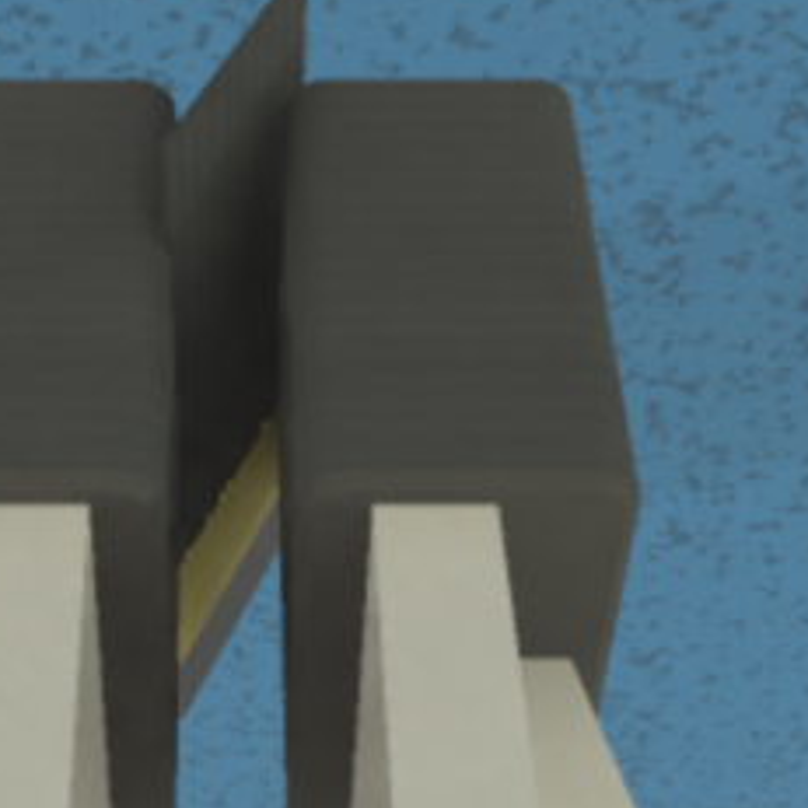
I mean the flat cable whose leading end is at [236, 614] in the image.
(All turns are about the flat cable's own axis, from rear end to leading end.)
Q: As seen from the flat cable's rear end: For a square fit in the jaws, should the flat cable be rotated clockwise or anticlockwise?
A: Anticlockwise
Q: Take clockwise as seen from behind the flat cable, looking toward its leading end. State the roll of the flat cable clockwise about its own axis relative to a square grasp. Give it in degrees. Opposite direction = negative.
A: 24
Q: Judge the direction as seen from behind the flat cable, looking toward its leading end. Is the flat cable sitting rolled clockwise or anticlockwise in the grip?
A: Clockwise
